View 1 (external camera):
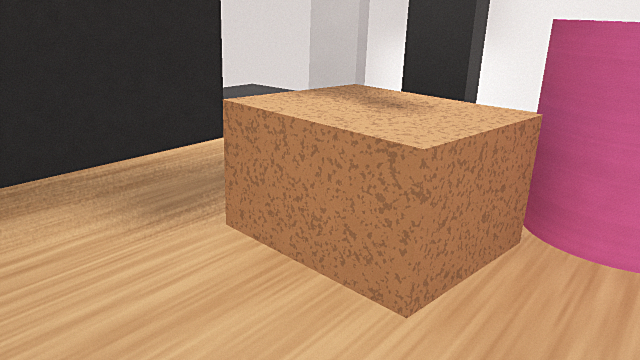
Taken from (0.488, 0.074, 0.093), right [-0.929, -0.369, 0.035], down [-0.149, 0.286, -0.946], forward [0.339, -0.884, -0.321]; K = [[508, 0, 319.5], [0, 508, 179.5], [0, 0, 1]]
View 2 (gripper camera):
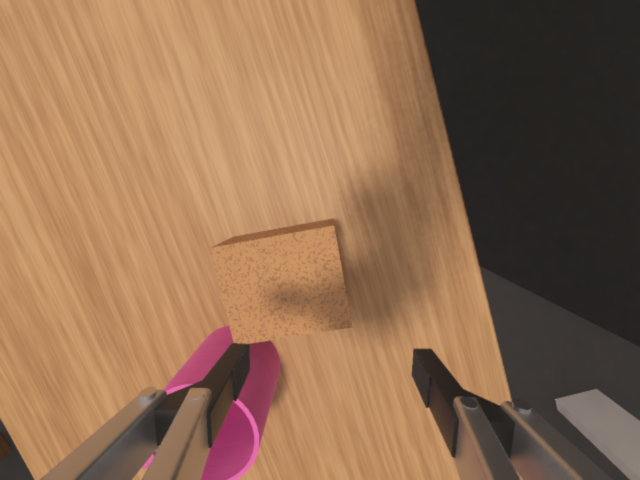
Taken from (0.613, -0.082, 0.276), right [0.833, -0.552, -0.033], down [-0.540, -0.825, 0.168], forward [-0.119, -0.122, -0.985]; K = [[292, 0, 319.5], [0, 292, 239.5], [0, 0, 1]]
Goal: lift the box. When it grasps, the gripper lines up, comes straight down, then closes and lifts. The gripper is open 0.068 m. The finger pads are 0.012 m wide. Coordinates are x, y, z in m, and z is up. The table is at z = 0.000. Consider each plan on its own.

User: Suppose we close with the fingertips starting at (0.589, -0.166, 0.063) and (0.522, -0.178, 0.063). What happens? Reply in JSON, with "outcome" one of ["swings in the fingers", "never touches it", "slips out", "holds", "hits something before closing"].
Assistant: {"outcome": "never touches it"}

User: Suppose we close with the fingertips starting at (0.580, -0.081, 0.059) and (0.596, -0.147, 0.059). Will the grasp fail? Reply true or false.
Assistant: true
